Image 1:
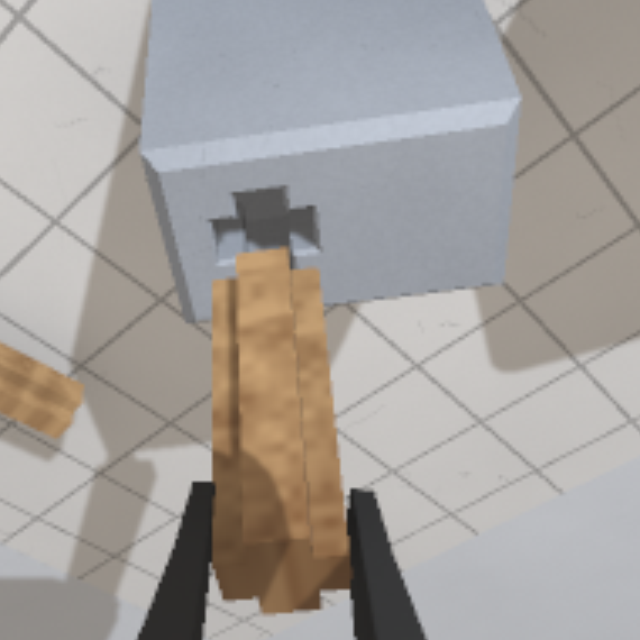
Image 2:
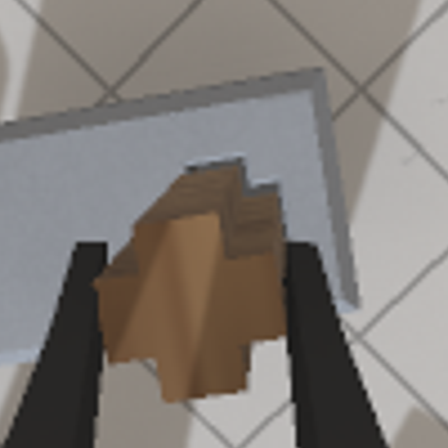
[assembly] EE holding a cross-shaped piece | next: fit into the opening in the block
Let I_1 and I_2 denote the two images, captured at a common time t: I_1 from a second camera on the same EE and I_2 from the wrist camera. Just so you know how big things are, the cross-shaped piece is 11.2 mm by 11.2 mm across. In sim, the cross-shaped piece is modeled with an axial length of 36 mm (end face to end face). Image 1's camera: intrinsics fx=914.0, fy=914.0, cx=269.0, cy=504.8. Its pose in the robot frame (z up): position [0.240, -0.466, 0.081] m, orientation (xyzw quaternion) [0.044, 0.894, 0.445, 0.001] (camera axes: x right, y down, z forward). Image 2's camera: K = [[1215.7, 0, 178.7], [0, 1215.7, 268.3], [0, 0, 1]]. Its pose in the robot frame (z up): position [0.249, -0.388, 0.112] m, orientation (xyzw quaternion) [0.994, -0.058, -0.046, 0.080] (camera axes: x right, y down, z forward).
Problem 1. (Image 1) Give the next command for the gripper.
It's lined up and straight, so push it straight in.
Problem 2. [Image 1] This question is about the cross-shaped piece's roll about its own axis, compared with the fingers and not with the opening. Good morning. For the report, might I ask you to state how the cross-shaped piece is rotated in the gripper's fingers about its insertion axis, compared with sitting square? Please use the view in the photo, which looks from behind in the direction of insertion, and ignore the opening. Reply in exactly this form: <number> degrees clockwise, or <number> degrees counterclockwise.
9.9 degrees counterclockwise
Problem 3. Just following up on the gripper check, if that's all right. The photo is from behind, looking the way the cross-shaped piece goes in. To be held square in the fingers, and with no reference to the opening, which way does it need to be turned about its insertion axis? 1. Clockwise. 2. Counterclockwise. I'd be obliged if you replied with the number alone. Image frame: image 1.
1
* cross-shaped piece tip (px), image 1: [268, 293]
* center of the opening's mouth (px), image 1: [264, 236]
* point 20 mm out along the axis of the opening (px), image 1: [271, 360]
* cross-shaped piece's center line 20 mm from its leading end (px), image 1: [276, 433]
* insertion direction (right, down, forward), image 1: [-0.04, -0.80, 0.60]
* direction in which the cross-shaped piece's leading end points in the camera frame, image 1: [-0.04, -0.80, 0.60]
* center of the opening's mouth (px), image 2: [225, 219]
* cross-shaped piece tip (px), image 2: [219, 231]
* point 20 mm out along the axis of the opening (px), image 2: [214, 249]
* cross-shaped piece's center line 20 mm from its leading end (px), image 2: [205, 267]
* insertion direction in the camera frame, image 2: [0.08, -0.16, 0.98]
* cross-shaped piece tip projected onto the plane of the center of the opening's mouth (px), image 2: [224, 218]
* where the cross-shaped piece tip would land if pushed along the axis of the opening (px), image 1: [265, 237]
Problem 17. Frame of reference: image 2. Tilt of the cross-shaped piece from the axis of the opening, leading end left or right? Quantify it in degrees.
0.0°
